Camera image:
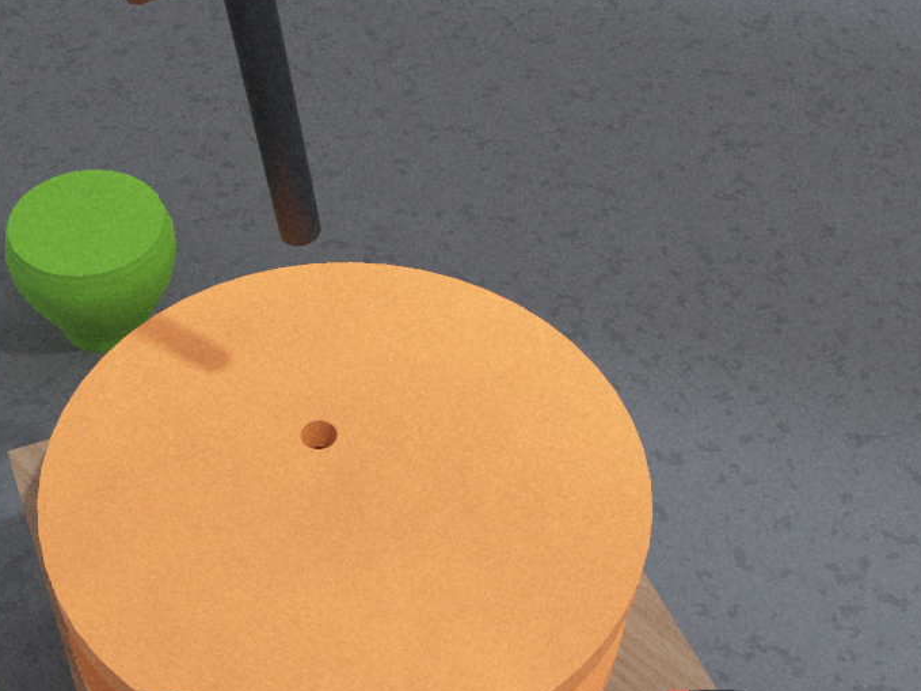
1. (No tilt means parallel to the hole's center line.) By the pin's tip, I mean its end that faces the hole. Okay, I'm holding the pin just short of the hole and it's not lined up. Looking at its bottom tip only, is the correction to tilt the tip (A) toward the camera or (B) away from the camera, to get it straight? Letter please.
A

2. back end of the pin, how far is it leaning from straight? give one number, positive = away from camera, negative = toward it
-3.7°

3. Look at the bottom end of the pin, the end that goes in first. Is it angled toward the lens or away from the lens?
away

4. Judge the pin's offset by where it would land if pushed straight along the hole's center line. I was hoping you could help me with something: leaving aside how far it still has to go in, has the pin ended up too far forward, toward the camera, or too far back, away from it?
forward

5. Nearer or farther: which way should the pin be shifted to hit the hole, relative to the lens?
Farther

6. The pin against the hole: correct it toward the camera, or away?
away

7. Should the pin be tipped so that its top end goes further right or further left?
right

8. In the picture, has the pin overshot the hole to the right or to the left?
It has overshot to the left.

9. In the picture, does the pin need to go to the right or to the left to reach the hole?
It needs to go to the right.

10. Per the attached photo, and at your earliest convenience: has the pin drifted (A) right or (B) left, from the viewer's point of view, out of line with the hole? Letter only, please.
B
